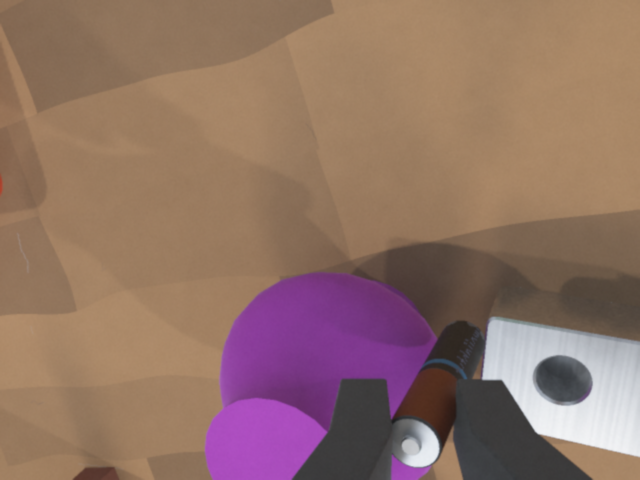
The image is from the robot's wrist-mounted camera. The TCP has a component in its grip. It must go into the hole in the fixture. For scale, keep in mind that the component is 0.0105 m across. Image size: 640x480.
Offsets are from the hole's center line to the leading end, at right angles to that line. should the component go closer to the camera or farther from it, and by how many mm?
farther from the camera, 12 mm
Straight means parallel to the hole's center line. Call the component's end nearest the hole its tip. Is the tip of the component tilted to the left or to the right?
The tip is tilted to the right.
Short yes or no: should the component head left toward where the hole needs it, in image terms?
No
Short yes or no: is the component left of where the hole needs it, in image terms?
Yes
